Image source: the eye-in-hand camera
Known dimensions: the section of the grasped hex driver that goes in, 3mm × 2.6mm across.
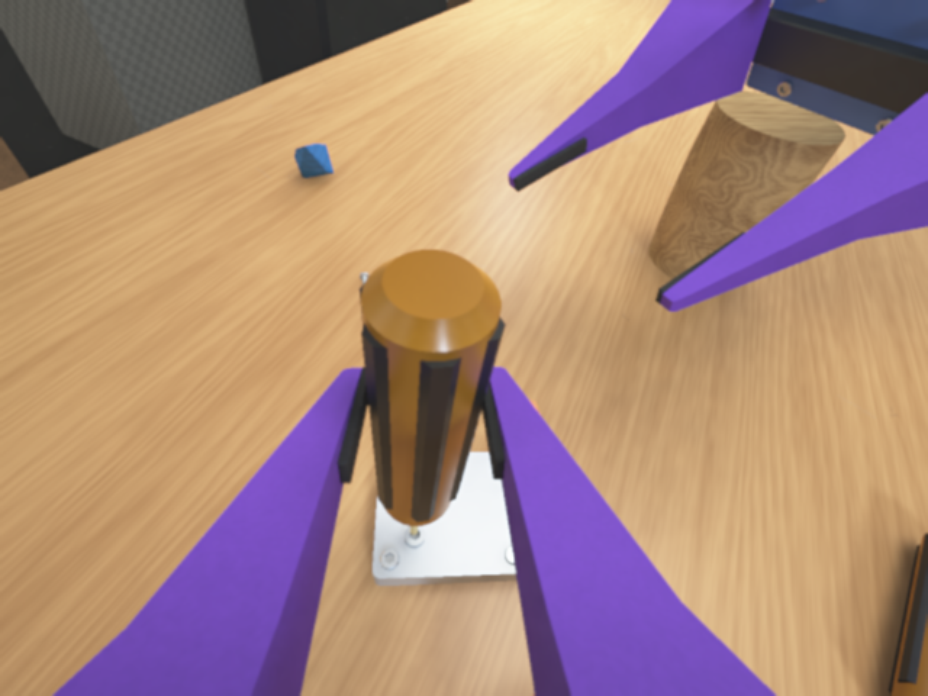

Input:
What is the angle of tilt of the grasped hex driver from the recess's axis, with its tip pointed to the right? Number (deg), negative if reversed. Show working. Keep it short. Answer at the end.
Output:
Tip at (413, 530)
50 mm back along its center line: (418, 470)
If it were straight, that would be at (416, 466)
The difference has a component of 2.0 px to the right
At about 3.99 px/mm, that's 2.0 / 3.99 = 0.5 mm
Its top leans asin(0.5 / 50) = 1° that way, so its tip points to the left
Final answer: -1

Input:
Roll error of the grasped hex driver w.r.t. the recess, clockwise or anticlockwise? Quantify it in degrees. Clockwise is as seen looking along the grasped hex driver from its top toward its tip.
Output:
Hard to tell from this view: somewhere between 17 degrees clockwise and 22 degrees anticlockwise. I'd look again from closer, or from another side.

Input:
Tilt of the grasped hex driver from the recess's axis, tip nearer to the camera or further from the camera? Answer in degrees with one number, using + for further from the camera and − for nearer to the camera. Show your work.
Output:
Tip at (413, 530)
50 mm back along its center line: (418, 470)
If it were straight, that would be at (416, 466)
The difference has a component of 3.7 px nearer to the camera
At about 3.75 px/mm, that's 3.7 / 3.75 = 1.0 mm
Its top leans asin(1.0 / 50) = 1° that way, so its tip points further from the camera
Final answer: 1

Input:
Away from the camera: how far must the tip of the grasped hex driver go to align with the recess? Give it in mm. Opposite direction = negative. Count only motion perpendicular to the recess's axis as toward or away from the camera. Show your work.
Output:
Tip at (413, 530), recess at (414, 534)
Gap along the axis ≈ 1.7 mm
Pushed straight in, it lands at (413, 532)
Its miss has a component of 2.0 px further from the camera
Scale that way ≈ 3.04 px/mm
Offset = 2.0 / 3.04 = 0.7 mm
Final answer: -0.7
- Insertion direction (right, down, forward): [-0.10, 0.64, 0.76]
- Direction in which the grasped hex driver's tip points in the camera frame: [-0.11, 0.63, 0.77]
